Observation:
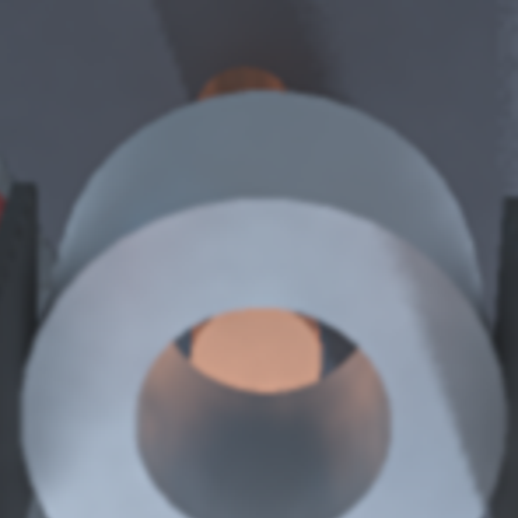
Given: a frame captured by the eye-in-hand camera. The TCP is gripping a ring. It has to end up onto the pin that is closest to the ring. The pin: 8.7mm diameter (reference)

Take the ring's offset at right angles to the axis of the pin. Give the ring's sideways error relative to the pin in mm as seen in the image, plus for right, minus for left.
+1.0 mm

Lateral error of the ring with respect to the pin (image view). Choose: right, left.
Right

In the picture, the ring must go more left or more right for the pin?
More left

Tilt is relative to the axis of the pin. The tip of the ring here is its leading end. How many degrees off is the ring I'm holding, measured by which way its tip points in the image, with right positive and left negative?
2°

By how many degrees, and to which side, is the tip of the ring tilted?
2° to the right

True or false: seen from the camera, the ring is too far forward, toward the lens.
True

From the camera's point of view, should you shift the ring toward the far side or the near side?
The far side
